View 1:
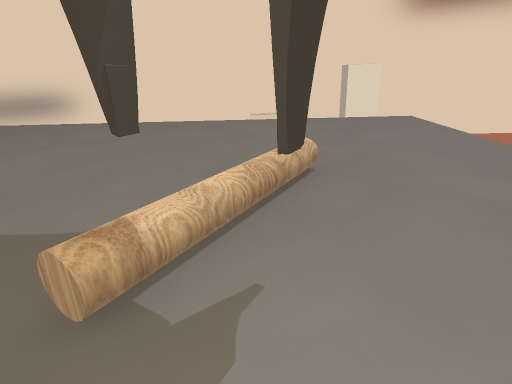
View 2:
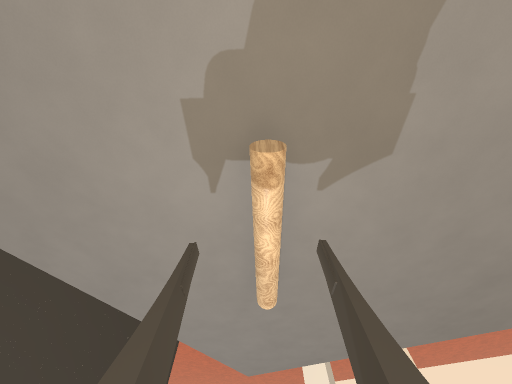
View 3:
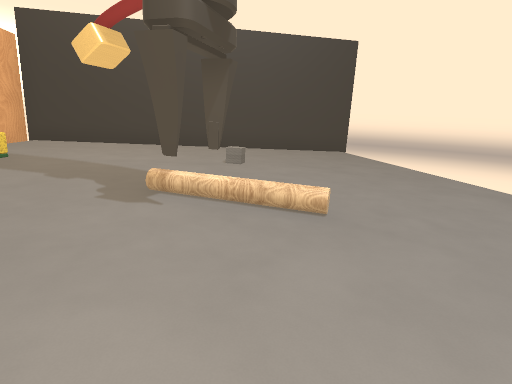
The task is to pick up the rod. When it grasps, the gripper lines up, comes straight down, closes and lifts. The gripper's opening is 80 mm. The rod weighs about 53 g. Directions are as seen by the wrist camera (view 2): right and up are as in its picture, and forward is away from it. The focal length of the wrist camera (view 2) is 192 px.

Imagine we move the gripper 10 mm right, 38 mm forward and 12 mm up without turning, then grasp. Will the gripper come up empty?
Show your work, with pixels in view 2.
Open fingertips: (223, 220) and (315, 218)
Their height above the table: 9 mm
Way in: clear.
The fingers overlap it by 16 mm from their tips.
Width at the pads: 23 mm
Once gripped, the pads press on it head-on.
Weight: about 53 g
Center of mass: (267, 244), 28 mm horizontally from the middle of where it's gripped
The pads can hold that.
Answer: No

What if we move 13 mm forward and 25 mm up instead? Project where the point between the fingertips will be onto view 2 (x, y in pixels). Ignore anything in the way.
(257, 207)

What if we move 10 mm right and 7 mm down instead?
(273, 257)

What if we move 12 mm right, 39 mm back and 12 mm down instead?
(283, 295)
